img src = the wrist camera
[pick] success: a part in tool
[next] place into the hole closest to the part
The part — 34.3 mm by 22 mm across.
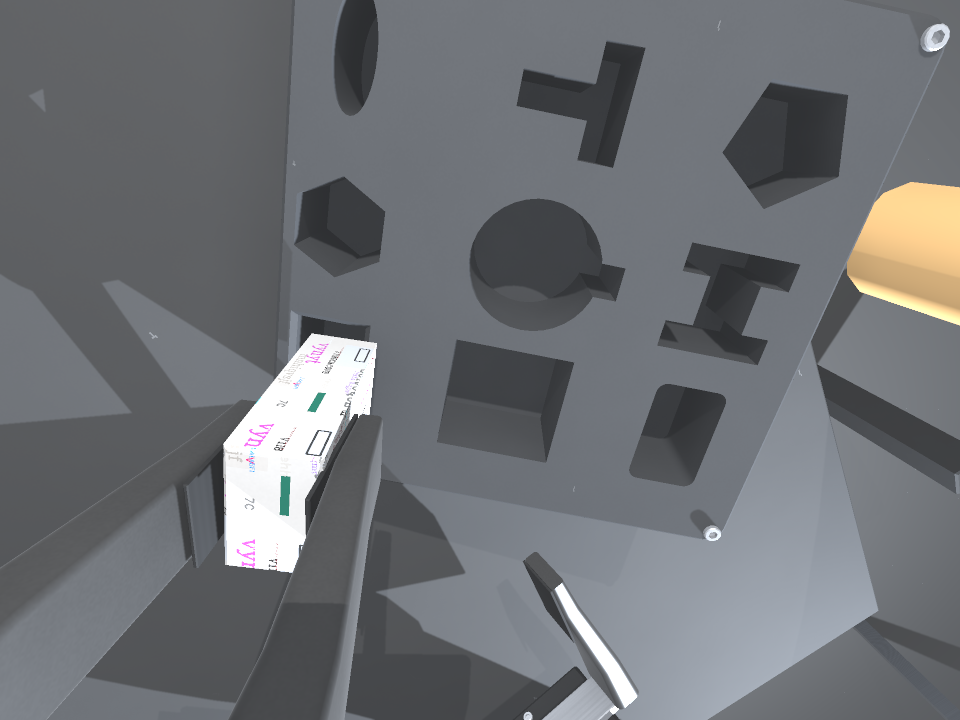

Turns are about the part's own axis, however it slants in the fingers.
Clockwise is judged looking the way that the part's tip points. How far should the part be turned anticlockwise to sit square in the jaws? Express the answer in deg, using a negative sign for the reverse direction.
4
